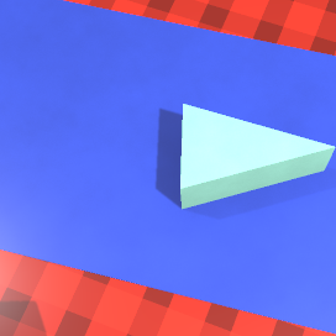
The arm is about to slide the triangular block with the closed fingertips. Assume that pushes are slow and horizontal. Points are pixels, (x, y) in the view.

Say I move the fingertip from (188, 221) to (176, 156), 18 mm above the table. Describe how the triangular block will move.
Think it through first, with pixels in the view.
In the view, it goes mostly up.
The center of mass is at (231, 158).
The push's line passes left of the center of mass.
Pushing up, left of the center of mass, turns it clockwise.
Answer: It slides, and turns clockwise by about 40° (seen from above).
